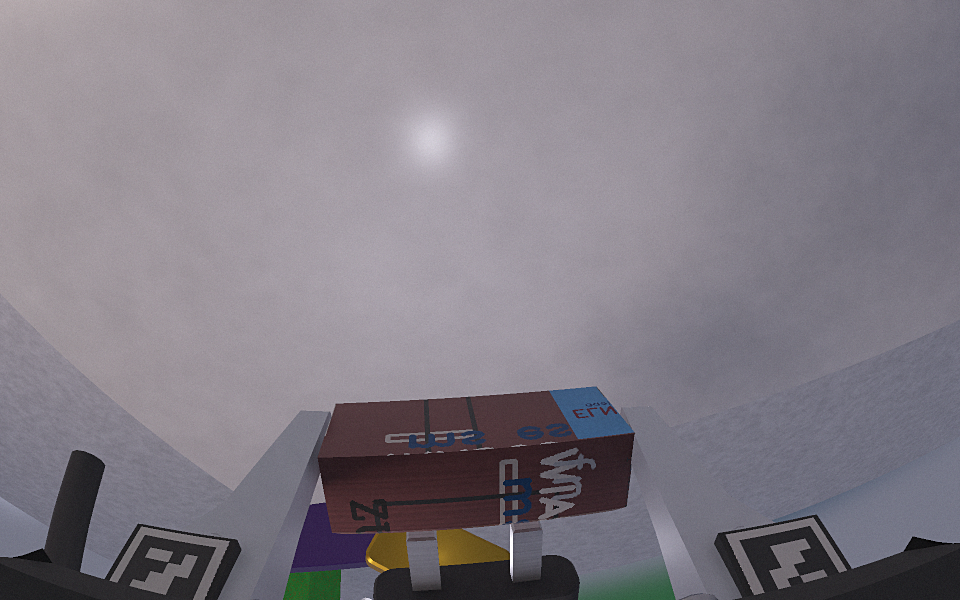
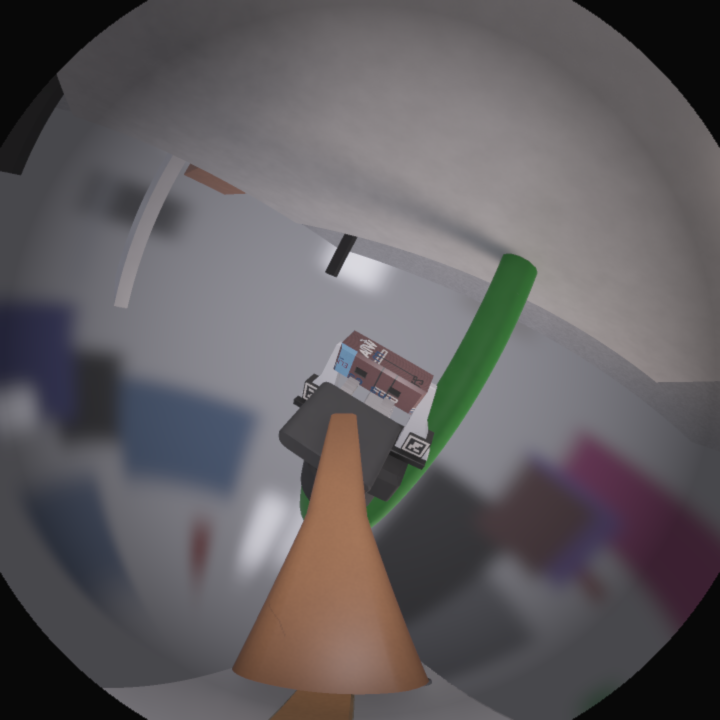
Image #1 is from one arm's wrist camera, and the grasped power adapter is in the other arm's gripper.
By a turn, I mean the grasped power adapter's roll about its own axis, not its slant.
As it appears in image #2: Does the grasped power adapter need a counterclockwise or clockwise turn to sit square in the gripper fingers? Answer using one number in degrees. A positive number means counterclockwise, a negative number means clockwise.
18.2
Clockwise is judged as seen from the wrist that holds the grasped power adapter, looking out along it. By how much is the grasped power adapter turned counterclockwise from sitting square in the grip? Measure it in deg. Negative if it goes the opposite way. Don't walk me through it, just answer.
-18.2
